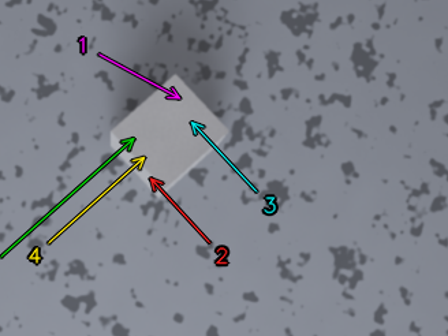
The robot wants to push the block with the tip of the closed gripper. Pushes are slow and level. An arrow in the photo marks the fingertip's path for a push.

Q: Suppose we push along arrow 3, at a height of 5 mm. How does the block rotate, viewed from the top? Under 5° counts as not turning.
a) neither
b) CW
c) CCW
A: c
